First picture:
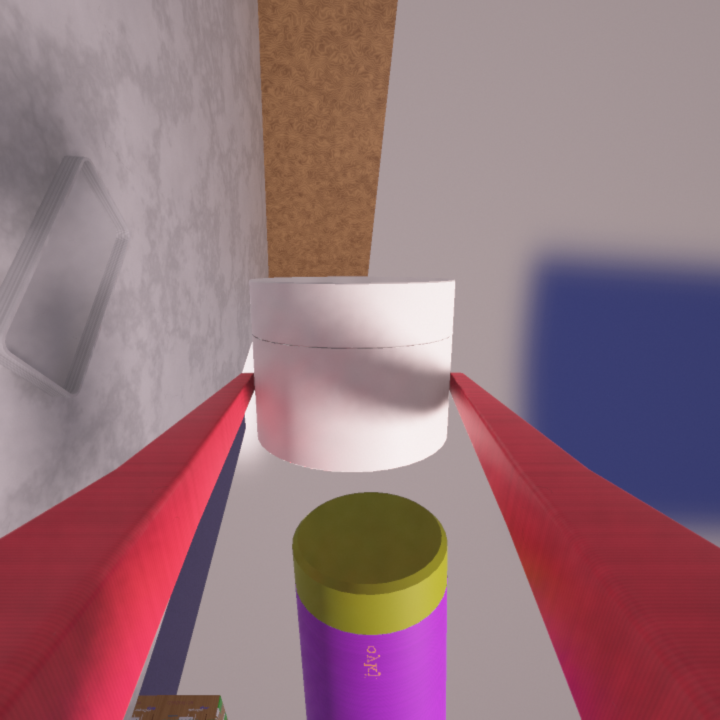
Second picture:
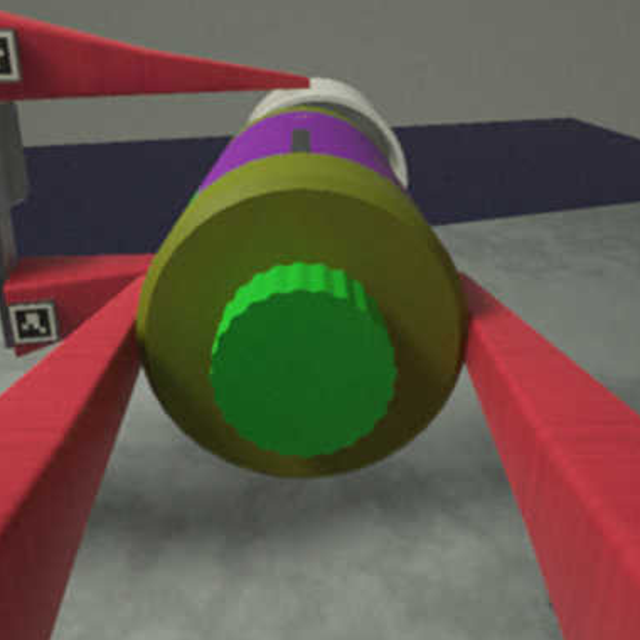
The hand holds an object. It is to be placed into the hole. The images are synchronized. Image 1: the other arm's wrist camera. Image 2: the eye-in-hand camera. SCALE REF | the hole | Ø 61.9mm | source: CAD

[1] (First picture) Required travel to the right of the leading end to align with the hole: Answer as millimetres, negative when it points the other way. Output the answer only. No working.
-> -6

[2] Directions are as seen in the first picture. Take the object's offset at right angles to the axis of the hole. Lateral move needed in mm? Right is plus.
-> -6 mm

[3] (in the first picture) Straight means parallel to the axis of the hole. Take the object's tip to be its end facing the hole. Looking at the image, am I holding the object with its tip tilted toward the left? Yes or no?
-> Yes

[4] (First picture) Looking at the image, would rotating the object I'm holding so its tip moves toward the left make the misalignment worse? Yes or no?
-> Yes

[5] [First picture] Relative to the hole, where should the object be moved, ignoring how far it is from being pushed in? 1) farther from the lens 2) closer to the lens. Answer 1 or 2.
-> 1

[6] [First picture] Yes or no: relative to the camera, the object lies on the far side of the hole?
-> No
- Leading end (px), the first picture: [368, 530]
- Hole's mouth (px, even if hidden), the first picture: [352, 427]
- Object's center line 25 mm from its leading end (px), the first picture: [371, 588]
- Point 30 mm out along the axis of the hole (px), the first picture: [352, 501]
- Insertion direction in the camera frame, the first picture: [0.00, -0.98, -0.22]
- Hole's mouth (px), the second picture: [318, 184]
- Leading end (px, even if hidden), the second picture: [302, 194]
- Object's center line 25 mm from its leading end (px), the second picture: [302, 214]
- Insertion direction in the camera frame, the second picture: [-0.01, -0.34, 0.94]
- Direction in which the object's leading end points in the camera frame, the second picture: [-0.01, -0.30, 0.95]
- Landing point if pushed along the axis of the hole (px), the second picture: [302, 168]
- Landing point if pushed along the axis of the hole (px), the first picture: [369, 434]
